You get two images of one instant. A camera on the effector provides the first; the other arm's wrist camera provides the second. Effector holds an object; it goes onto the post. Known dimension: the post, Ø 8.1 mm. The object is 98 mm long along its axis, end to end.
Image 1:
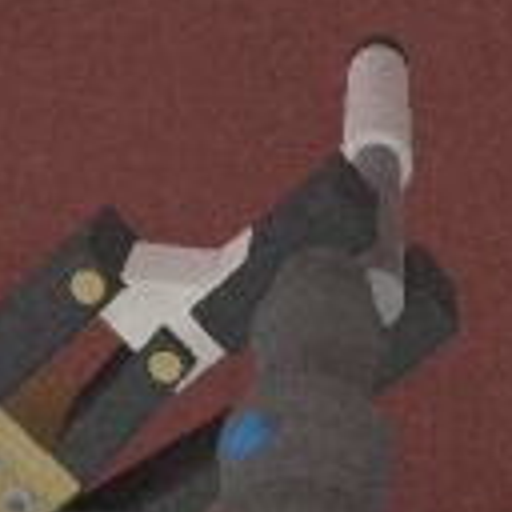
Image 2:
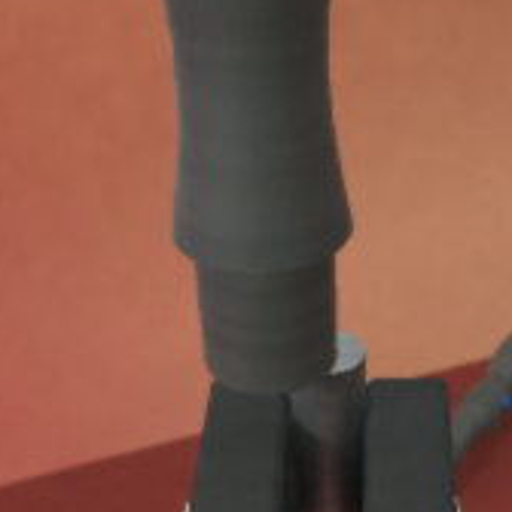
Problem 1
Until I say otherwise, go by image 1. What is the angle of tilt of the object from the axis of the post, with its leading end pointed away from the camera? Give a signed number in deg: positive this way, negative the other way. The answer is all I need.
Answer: 0.0
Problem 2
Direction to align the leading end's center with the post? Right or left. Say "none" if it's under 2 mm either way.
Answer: right
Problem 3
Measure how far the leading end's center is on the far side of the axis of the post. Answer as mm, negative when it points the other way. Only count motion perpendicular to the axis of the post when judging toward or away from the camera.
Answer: -0.9
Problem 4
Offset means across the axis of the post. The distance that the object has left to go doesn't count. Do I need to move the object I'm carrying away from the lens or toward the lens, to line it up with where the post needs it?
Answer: I need to move it away from the lens.
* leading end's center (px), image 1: [321, 296]
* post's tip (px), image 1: [373, 299]
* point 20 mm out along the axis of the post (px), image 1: [372, 360]
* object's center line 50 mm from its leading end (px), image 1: [304, 473]
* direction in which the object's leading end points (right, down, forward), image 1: [0.04, -0.55, 0.83]
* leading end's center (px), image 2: [271, 357]
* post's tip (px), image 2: [326, 351]
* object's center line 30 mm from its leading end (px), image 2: [251, 60]
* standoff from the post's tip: 2.2 mm
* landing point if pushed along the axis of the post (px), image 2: [272, 375]
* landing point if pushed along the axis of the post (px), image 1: [322, 290]
